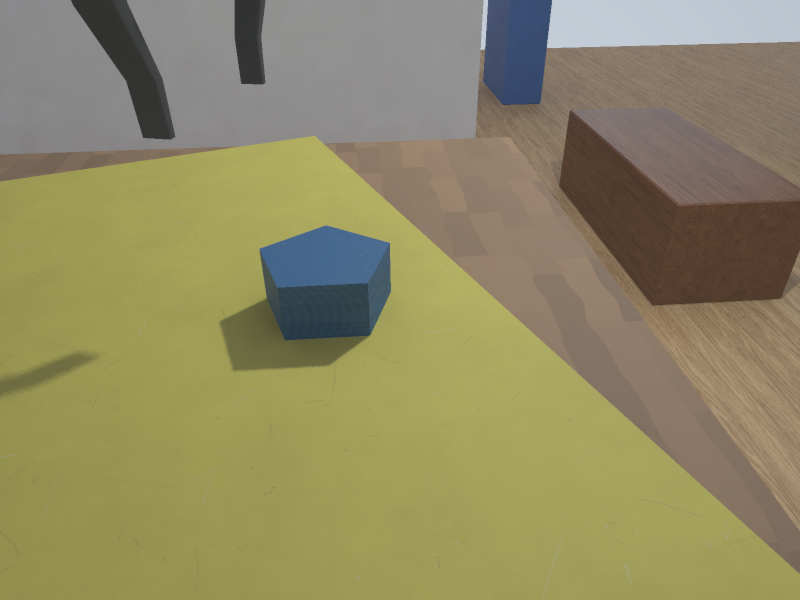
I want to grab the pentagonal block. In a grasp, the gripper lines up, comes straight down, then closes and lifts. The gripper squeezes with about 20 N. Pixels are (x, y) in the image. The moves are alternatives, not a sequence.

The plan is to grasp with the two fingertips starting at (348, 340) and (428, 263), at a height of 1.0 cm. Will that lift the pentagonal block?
No.

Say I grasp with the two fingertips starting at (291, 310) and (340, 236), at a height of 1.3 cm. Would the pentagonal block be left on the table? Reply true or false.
true

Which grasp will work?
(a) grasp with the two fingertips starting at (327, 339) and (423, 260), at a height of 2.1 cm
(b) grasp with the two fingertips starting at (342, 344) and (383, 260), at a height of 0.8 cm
(b)

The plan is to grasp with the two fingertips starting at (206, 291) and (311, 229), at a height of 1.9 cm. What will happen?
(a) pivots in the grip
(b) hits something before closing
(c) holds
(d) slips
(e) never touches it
e

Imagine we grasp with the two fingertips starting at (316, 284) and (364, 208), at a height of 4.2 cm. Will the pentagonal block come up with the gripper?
No.

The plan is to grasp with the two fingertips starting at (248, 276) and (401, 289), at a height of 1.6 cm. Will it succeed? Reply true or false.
true

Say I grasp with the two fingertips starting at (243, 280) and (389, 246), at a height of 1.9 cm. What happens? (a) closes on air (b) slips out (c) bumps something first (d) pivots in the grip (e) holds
e

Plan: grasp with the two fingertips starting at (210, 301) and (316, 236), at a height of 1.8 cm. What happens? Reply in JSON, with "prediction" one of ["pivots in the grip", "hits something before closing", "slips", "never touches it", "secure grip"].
{"prediction": "slips"}

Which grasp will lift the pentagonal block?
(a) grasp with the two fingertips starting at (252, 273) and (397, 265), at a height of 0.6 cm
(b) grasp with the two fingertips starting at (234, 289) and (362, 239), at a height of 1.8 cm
(b)
